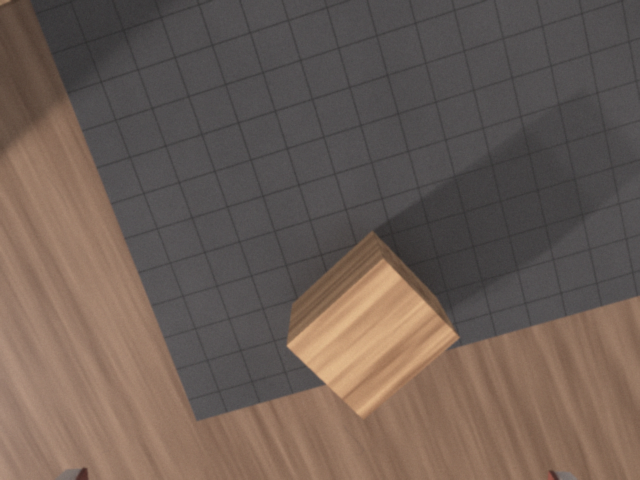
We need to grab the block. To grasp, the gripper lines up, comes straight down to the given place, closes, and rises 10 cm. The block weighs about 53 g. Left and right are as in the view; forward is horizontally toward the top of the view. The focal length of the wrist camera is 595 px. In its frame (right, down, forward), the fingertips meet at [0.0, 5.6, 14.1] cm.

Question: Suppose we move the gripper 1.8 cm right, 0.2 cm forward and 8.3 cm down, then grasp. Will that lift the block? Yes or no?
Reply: Yes

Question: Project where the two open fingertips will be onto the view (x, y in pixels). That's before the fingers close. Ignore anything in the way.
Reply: [221, 334] and [514, 335]

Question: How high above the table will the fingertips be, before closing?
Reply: 3.9 cm
